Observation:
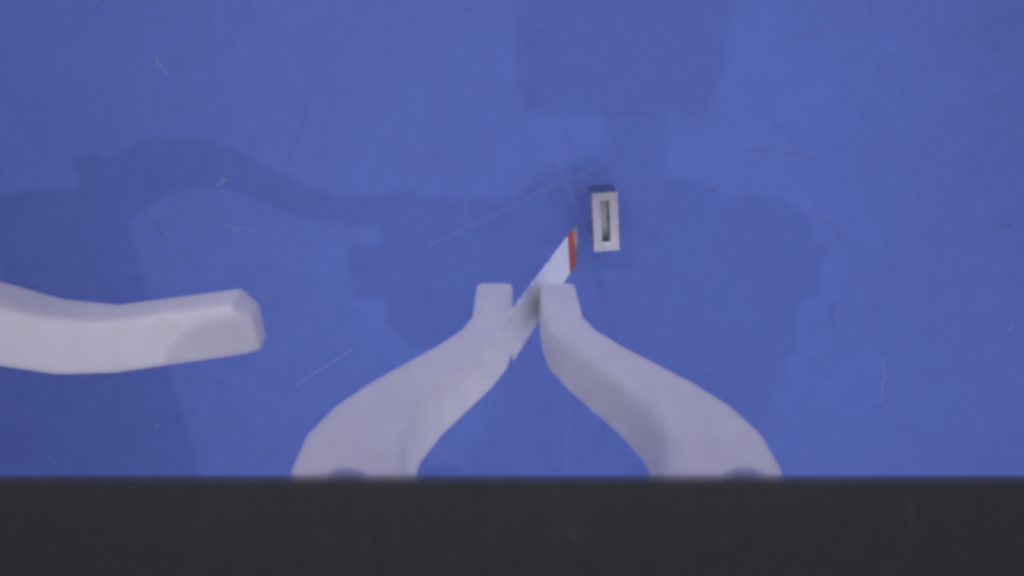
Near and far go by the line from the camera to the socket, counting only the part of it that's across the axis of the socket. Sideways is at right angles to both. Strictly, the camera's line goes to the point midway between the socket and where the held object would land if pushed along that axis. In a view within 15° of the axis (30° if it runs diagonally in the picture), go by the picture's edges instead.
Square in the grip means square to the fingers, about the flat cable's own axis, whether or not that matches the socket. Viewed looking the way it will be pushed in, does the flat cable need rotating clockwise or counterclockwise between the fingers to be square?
clockwise
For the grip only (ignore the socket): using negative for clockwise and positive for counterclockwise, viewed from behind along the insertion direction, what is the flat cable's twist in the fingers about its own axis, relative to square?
5°
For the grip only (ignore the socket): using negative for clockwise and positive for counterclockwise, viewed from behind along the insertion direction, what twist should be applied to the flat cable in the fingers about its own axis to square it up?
-5°
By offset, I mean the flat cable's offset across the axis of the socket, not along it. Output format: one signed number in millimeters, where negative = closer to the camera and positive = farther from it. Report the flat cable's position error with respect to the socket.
2.2
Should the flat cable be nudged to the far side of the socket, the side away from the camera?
No
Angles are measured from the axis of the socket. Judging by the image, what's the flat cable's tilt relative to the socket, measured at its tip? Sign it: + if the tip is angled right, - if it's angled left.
16°
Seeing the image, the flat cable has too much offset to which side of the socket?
The left
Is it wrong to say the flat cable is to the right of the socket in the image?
Yes
